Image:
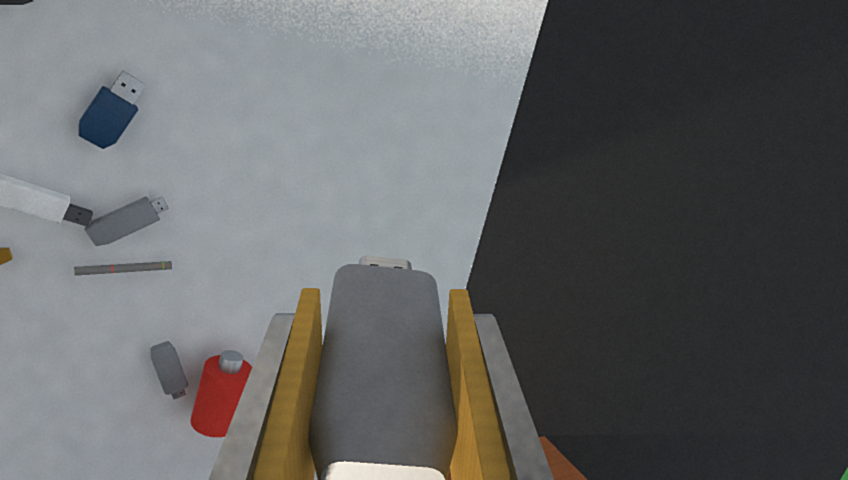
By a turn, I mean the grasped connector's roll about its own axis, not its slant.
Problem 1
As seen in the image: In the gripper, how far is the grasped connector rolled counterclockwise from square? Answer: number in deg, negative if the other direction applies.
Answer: -6
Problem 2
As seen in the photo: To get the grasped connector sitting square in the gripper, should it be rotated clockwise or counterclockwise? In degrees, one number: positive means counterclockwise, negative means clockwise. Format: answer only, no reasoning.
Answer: 6
